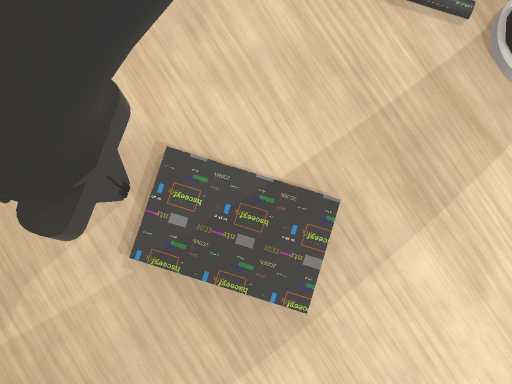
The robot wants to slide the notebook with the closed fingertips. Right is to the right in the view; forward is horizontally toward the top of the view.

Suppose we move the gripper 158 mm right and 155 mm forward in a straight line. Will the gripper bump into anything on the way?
Yes
